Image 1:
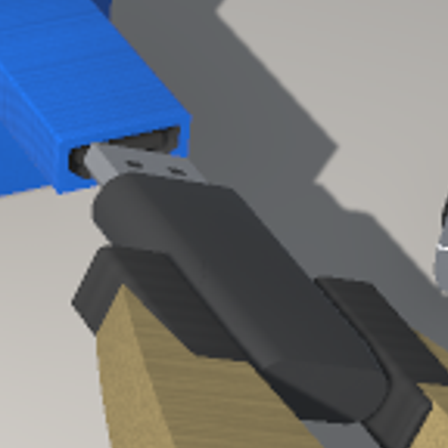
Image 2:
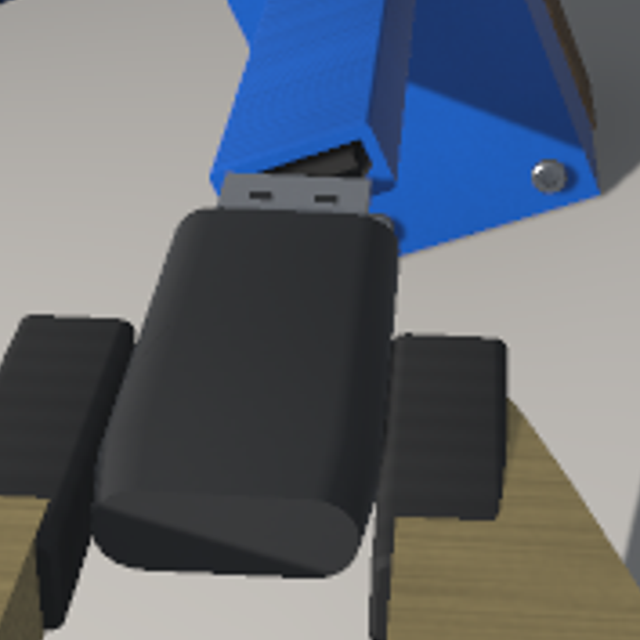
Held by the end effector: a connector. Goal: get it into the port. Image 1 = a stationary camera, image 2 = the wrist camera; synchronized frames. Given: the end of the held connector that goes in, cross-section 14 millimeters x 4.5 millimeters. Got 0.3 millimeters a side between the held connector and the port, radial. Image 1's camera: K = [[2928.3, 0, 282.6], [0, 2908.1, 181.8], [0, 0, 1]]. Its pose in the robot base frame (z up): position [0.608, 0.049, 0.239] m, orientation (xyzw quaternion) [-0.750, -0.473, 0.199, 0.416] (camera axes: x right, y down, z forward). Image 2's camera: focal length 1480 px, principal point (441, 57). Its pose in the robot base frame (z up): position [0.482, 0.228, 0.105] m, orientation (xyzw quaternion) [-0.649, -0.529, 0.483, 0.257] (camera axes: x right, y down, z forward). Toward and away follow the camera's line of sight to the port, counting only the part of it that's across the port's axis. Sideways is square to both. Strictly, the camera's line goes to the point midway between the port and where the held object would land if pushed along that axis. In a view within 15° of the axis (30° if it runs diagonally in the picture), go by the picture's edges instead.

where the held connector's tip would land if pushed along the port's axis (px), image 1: (123, 154)
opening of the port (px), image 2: (302, 182)
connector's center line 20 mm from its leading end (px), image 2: (272, 316)
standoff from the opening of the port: 2 mm
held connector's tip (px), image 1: (131, 164)
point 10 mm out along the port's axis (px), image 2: (290, 237)
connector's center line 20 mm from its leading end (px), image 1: (208, 258)
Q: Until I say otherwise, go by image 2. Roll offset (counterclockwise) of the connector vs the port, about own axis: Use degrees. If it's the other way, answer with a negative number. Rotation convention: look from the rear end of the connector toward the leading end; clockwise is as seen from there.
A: -23
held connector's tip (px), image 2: (298, 194)
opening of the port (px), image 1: (124, 153)
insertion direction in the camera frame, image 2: [0.03, -0.44, 0.90]
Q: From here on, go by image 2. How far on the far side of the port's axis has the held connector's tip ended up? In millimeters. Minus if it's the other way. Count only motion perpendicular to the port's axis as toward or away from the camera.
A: 0
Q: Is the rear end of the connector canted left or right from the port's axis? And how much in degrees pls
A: 0°
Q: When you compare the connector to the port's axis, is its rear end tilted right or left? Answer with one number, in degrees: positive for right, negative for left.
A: 0
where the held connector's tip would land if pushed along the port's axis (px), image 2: (301, 182)
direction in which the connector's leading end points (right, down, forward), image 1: [-0.47, -0.54, 0.69]
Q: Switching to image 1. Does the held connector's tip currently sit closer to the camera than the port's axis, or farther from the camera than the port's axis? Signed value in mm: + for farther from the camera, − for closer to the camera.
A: 0
